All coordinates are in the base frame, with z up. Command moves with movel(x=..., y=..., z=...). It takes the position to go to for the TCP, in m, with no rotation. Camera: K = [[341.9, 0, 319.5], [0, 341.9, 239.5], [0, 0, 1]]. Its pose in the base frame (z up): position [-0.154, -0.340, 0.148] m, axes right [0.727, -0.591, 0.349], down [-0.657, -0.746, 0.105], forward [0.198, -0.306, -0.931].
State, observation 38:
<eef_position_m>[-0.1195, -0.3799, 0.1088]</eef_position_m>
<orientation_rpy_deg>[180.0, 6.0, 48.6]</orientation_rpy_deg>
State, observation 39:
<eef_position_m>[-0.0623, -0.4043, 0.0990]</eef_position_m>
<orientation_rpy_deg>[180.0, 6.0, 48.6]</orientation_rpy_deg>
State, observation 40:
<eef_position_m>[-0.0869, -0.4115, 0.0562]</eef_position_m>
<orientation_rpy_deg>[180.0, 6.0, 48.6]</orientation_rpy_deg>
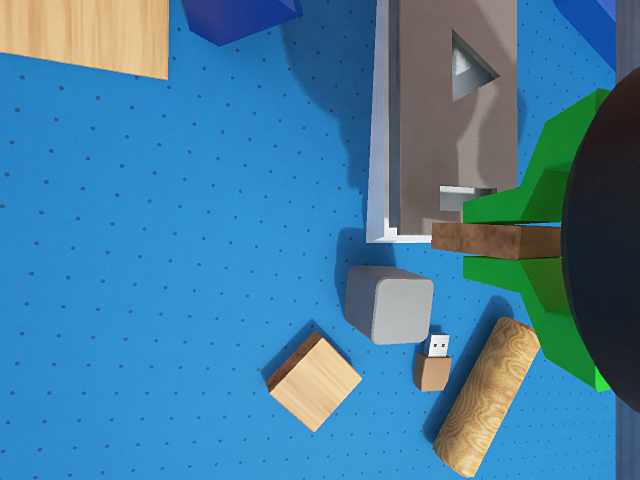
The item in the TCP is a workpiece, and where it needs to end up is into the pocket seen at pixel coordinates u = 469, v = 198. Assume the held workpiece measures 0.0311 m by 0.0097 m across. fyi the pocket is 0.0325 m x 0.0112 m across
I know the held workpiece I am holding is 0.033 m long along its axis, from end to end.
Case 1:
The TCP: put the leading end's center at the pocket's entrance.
movel(x=-0.0631, y=-0.4125, z=0.0404)

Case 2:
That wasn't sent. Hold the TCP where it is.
movel(x=-0.0869, y=-0.4115, z=0.0562)
